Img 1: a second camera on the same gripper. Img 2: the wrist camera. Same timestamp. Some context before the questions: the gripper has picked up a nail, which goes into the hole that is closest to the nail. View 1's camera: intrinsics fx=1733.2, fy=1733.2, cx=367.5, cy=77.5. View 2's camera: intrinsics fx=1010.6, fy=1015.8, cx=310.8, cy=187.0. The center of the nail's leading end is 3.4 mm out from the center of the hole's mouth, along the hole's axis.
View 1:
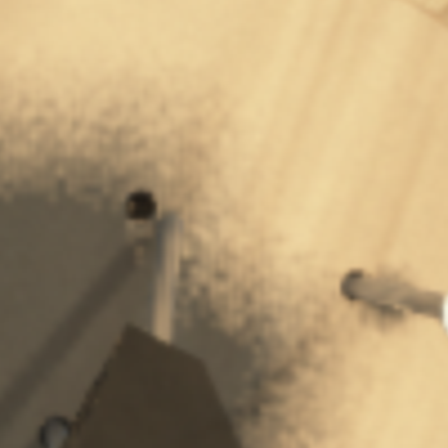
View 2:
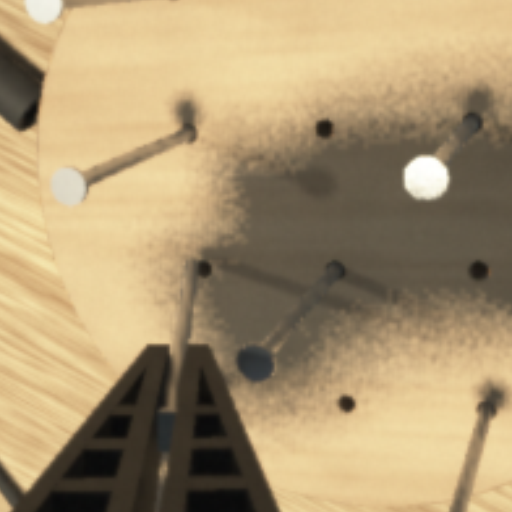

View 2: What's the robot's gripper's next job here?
Swing the nail's back end 20 degrees left, pivoting on its tip. Shift the nail 1 mm right and 3 mm down in the image. Then push it straight in.
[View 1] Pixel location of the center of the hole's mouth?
x=141, y=206
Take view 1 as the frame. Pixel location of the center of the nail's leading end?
x=172, y=213
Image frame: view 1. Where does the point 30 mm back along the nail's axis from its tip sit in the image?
x=160, y=312
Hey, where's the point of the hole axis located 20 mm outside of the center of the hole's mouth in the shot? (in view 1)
x=163, y=209
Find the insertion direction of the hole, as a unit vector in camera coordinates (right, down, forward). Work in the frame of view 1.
[-0.24, 0.06, 0.97]
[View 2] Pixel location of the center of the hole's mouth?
x=203, y=269
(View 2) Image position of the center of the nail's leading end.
x=192, y=259
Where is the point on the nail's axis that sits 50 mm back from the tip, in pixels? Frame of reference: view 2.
x=177, y=367
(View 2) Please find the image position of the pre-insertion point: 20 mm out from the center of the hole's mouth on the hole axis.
x=160, y=303
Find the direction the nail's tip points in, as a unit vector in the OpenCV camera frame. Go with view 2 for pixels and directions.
[-0.07, -0.25, 0.97]
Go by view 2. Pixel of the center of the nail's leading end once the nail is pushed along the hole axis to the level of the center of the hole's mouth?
x=199, y=254
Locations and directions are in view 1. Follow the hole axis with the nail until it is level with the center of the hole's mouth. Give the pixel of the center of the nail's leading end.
x=168, y=212
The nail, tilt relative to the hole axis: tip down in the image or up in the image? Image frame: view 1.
Up
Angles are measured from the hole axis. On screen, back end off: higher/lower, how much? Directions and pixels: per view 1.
Lower, 18°
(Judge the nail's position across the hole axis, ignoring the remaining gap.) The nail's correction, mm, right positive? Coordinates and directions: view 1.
-3 mm
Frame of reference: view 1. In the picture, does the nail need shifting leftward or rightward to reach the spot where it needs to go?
It needs shifting leftward.
